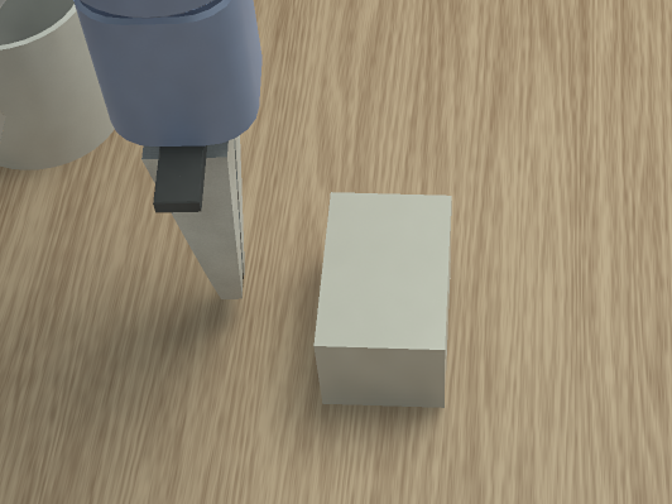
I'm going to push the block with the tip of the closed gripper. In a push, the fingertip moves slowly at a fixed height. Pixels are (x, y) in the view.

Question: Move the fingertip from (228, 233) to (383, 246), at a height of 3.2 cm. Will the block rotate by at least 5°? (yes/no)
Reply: yes
